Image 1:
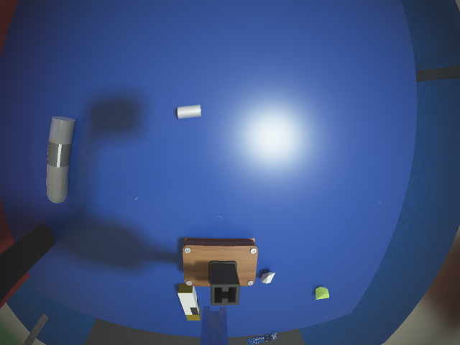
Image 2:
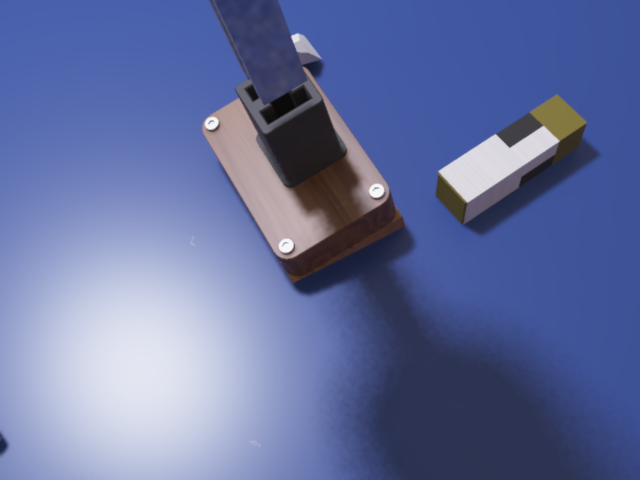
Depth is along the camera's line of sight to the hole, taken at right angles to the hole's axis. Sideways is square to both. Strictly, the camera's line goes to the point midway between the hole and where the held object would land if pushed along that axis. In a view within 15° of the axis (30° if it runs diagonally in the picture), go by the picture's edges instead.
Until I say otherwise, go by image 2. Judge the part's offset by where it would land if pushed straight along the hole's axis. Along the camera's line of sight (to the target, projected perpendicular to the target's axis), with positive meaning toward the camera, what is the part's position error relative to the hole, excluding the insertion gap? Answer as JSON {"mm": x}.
{"mm": 9.7}
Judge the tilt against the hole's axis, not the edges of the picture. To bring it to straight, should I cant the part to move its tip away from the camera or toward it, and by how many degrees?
Tip toward the camera, 2°
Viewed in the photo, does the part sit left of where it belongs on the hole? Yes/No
No
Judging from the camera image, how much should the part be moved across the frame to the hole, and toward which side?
1.5 mm toward the left
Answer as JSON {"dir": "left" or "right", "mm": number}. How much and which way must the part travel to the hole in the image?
{"dir": "left", "mm": 1.5}
